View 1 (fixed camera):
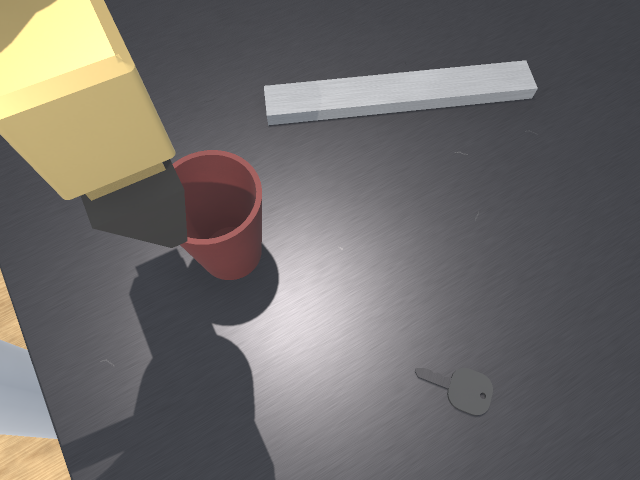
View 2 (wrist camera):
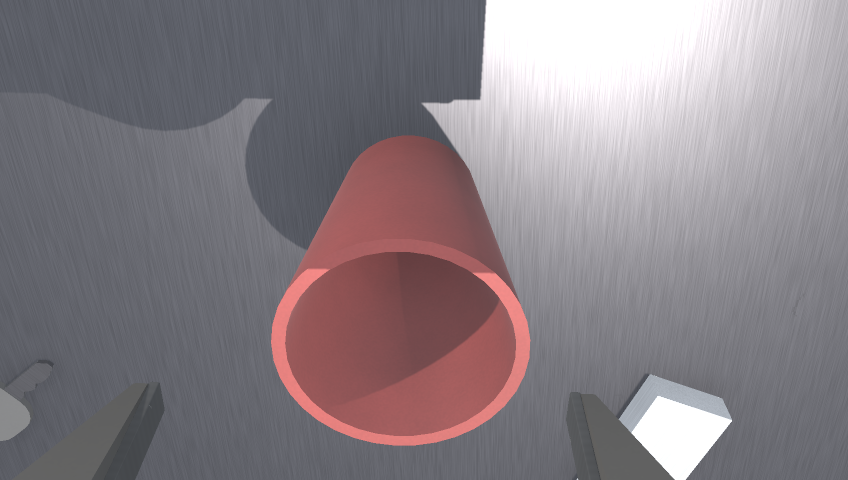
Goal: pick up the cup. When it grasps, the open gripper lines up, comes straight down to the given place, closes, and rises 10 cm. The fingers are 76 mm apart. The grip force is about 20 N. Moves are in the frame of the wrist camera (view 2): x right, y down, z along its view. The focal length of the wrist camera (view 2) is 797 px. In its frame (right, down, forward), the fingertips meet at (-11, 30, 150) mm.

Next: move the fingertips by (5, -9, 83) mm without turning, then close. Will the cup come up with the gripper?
Yes.
